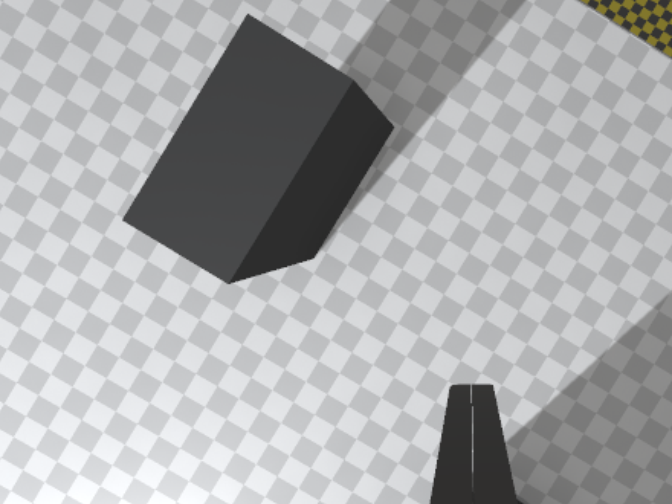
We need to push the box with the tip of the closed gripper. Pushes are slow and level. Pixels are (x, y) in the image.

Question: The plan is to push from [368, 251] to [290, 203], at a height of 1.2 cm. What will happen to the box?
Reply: It slides, and turns clockwise by about 30° (seen from above).

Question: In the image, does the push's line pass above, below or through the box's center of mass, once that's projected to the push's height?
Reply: Below it

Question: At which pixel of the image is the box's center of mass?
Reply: [288, 163]

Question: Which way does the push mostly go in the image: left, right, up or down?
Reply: left
